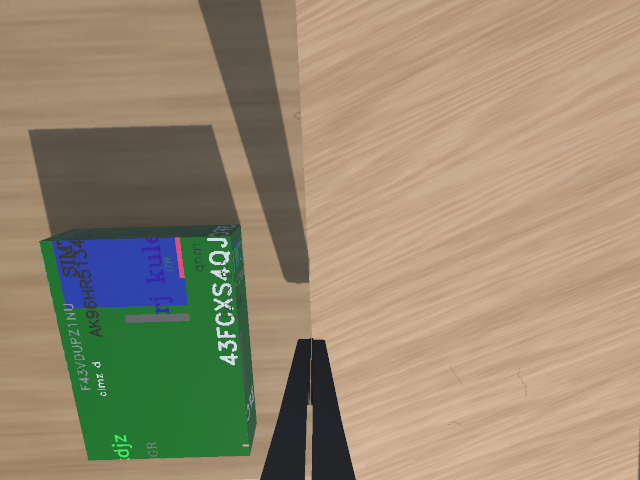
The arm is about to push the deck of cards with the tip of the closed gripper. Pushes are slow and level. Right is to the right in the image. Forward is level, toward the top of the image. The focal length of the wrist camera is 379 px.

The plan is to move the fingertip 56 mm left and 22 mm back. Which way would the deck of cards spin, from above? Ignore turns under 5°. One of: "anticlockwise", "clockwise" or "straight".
clockwise

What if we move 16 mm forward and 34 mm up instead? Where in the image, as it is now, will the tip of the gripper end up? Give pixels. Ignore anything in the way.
[309, 358]
